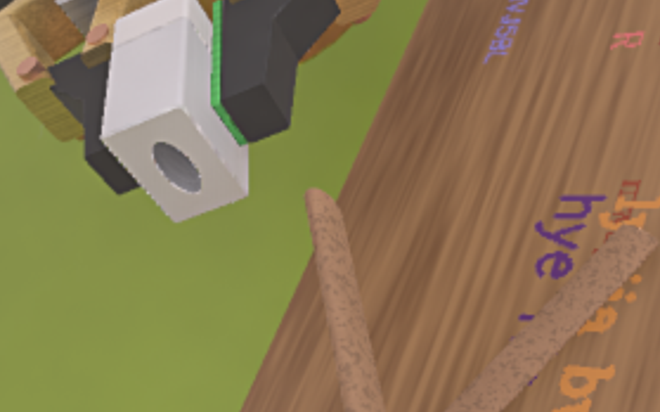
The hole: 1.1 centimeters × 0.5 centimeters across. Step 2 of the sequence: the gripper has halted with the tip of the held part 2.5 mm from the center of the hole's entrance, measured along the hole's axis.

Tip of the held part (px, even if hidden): (323, 207)
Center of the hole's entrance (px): (177, 169)
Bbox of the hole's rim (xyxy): [152, 143, 201, 193]
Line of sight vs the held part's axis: 43 deg
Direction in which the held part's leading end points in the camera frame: [-0.16, -0.81, 0.56]
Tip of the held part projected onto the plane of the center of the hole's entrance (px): (322, 196)
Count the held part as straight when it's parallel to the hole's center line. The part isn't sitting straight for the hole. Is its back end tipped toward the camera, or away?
Toward
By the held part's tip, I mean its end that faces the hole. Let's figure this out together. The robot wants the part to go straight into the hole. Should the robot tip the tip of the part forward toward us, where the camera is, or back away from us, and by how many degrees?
Forward toward us, 3 degrees.
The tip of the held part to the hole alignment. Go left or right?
Left
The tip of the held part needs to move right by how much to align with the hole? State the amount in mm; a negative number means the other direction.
-22.5
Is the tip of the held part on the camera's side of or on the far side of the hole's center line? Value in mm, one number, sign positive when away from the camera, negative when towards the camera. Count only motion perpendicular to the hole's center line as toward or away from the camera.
4.9
